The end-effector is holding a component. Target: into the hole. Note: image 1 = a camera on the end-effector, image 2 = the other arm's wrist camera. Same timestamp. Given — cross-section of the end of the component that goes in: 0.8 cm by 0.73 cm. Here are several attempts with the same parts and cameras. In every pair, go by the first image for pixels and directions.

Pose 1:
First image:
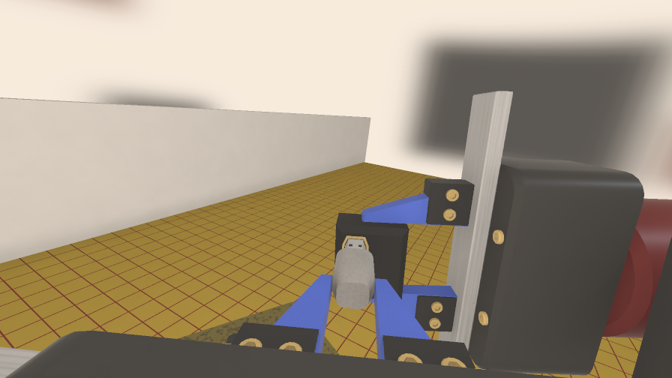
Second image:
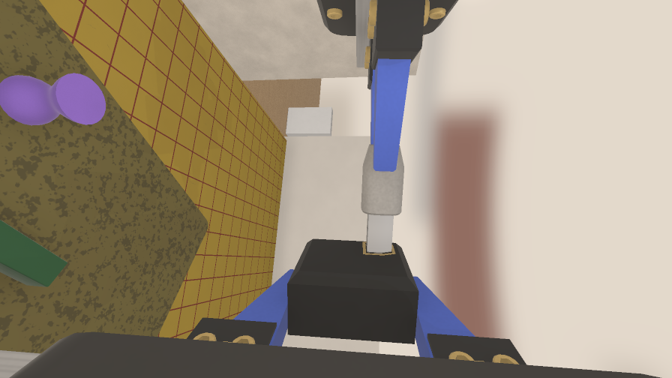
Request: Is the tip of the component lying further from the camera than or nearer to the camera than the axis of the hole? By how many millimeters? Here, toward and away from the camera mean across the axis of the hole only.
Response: 0.0 mm
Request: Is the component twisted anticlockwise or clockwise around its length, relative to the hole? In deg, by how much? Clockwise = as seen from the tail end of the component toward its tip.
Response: 0.0°
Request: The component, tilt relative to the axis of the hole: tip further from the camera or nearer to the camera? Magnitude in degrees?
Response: 0.0°
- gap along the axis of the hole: 0.2 mm

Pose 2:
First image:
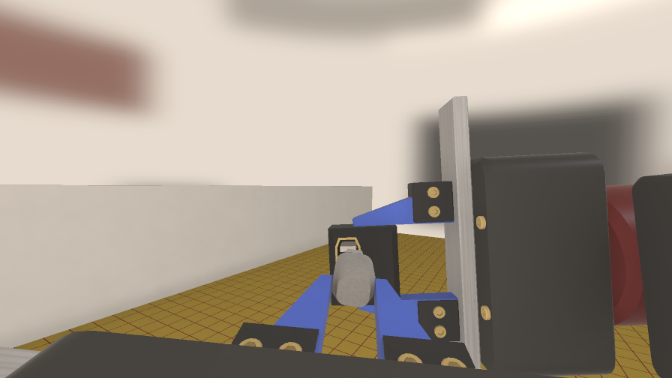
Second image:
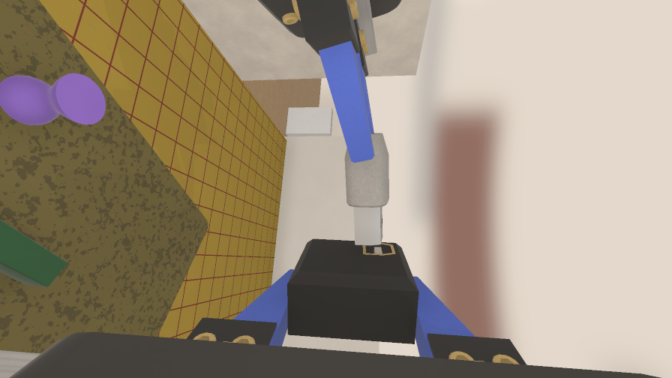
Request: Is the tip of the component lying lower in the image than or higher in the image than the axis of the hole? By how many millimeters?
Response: lower, 2.9 mm
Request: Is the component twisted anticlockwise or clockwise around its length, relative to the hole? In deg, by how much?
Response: clockwise, 10.1°
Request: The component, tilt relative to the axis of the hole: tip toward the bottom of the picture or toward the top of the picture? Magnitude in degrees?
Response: up, 4.1°
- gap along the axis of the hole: 3.2 mm
